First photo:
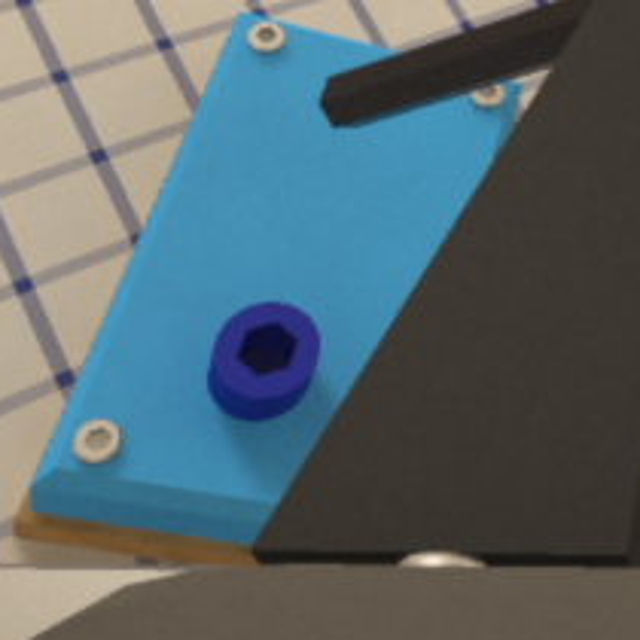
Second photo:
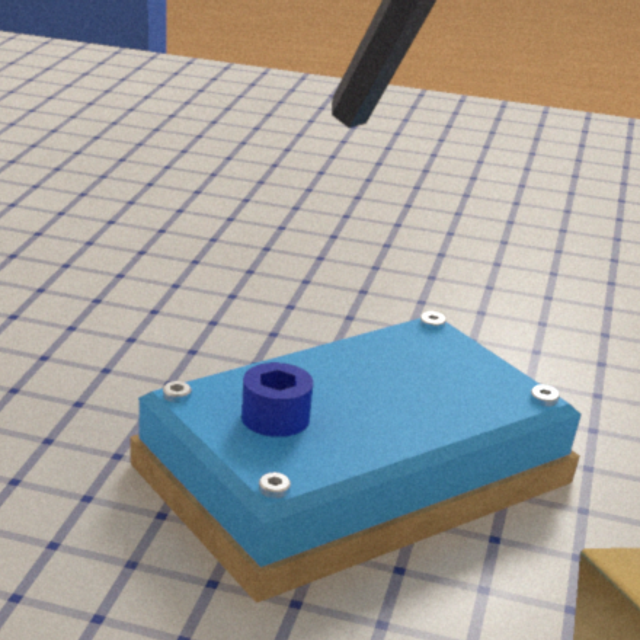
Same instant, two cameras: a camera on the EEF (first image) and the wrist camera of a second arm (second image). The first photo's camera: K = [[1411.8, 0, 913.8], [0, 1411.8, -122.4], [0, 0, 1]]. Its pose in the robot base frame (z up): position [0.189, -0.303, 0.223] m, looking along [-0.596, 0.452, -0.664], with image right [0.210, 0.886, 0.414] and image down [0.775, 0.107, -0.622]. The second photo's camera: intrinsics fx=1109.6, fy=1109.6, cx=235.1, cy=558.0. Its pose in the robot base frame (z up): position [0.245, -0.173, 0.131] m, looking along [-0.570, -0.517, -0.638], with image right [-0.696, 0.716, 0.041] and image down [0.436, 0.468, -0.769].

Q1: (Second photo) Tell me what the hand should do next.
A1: Tilt the held bit's rear end 16° left and 31° to the far side, pivoting on its lower end. Move the held bit 7.8 mm left and 5.9 mm to the near side. Then push it straight in.
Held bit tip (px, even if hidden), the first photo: (340, 103)
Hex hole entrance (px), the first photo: (267, 348)
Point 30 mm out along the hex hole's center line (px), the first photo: (295, 246)
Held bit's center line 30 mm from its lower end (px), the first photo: (534, 40)
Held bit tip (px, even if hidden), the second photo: (348, 112)
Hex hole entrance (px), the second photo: (278, 380)
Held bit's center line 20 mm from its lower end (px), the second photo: (397, 20)
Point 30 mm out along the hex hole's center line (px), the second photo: (290, 222)
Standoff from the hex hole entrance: 46.5 mm
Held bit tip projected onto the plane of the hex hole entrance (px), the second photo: (321, 367)
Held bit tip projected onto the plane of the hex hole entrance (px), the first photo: (291, 280)
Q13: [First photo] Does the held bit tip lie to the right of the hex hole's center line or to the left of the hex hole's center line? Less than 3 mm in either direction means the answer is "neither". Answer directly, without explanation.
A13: neither
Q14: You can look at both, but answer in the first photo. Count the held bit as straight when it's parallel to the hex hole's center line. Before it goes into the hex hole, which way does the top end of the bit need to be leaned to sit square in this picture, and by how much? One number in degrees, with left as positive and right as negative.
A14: 34°
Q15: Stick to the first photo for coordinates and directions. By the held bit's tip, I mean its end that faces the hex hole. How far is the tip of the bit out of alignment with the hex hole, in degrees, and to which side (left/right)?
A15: 34 degrees, left
